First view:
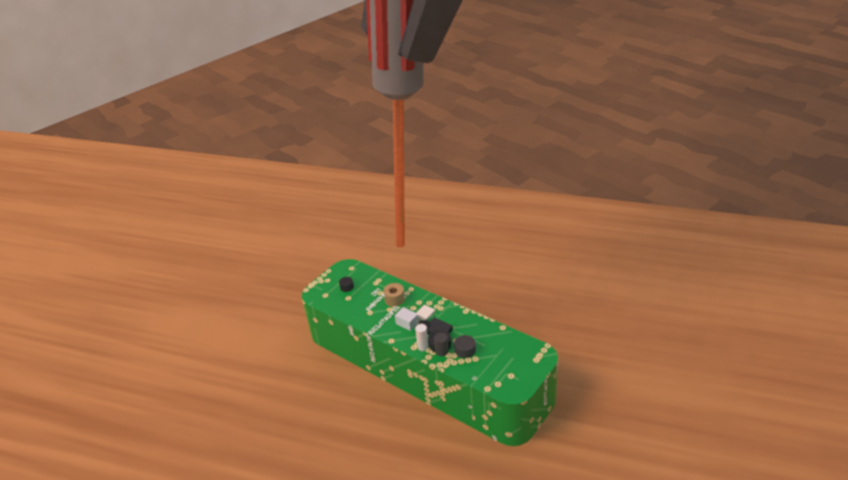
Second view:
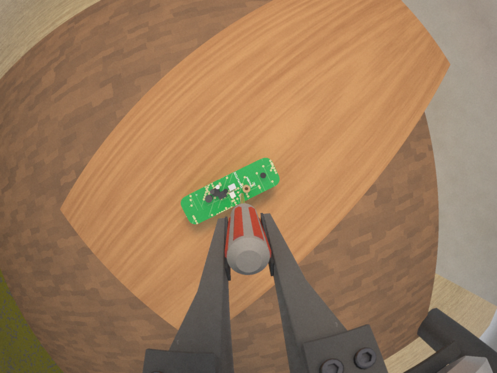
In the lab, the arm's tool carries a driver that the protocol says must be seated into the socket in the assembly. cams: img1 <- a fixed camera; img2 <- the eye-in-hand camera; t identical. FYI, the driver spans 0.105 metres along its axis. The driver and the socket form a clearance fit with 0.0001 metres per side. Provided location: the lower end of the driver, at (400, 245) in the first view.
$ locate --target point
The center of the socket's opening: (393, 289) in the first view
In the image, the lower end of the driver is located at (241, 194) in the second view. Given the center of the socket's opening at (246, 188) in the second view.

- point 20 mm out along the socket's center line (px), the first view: (386, 245)
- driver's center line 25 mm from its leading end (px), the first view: (399, 180)
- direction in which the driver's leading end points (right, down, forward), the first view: [0.00, 0.79, 0.61]
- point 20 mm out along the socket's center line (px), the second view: (248, 191)
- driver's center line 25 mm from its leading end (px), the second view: (242, 202)
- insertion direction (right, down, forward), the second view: [-0.08, -0.09, 0.99]
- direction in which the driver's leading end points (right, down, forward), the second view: [-0.05, -0.18, 0.98]
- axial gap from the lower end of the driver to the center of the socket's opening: 22.3 mm
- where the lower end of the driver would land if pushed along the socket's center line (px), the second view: (240, 191)
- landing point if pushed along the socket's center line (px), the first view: (406, 295)
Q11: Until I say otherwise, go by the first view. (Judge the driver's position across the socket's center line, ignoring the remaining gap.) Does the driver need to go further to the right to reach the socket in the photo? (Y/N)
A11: N
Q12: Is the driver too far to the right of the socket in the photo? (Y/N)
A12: Y
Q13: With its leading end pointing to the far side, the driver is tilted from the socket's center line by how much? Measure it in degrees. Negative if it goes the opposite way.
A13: 0
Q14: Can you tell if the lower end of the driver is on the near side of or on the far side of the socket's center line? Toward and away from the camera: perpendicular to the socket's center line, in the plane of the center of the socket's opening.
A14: near side
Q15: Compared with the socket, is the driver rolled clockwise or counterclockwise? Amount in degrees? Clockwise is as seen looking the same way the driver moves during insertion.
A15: Hard to tell from this view: probably between 11° clockwise and 28° counterclockwise. A closer look or another angle would help.
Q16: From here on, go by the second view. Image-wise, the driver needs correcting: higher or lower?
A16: Higher
